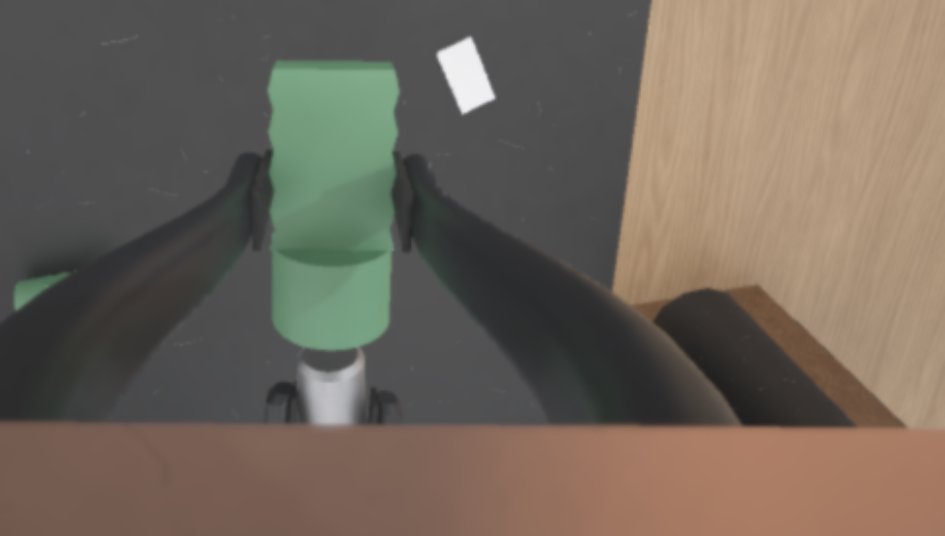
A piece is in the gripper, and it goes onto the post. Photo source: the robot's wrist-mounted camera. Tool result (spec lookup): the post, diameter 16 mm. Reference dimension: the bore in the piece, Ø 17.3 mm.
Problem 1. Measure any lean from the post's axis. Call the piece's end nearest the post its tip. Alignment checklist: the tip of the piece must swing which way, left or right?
right

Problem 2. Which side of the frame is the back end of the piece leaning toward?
Right

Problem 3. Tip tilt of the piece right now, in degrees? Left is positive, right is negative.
+2°

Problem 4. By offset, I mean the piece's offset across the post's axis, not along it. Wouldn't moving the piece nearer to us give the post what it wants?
No

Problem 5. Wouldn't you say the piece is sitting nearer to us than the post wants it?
Yes

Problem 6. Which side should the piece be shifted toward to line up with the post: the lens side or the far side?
the far side

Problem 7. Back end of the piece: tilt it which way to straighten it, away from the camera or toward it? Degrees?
Toward the camera, 3°
